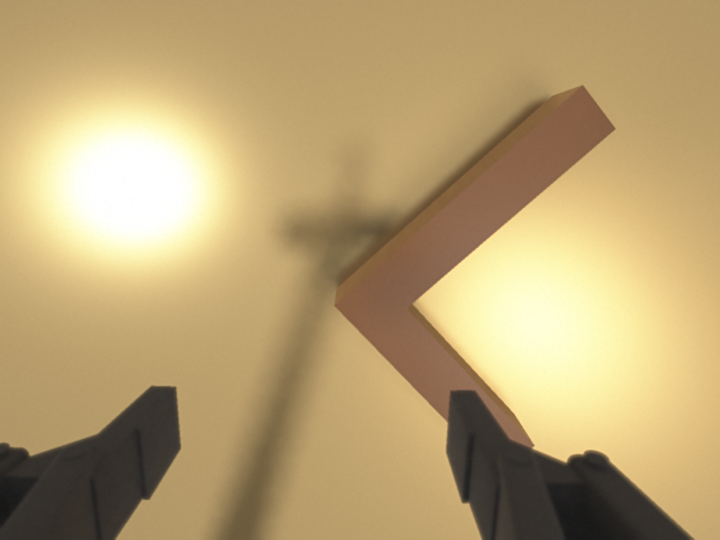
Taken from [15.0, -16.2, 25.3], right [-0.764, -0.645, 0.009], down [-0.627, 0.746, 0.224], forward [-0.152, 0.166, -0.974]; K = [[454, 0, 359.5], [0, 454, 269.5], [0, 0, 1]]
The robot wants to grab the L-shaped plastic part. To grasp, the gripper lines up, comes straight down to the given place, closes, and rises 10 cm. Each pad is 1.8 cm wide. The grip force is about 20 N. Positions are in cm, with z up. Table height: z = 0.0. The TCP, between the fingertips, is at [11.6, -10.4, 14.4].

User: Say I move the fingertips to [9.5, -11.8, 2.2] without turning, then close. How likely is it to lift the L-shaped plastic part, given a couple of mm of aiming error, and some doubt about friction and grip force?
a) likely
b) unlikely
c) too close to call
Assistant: a

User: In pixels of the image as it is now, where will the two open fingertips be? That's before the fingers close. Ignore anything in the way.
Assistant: [314, 299] and [448, 301]

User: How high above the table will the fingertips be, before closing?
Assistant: 2.2 cm
